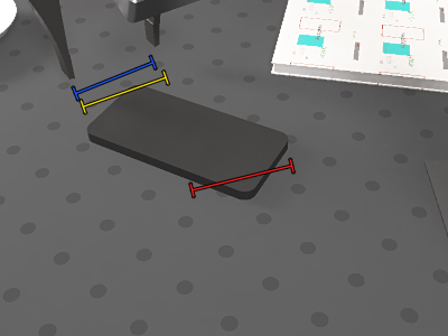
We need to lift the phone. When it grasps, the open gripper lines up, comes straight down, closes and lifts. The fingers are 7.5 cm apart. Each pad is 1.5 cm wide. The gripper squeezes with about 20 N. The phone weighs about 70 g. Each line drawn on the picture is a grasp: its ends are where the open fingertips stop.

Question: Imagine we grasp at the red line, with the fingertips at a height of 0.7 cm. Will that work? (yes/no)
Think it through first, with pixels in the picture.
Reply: Open fingertips: [192, 190] and [291, 165]
Way in: clear.
The fingers overlap it by 0.2 cm from their tips.
They meet a corner or a slope.
That's too steep for friction to hold.
Answer: no
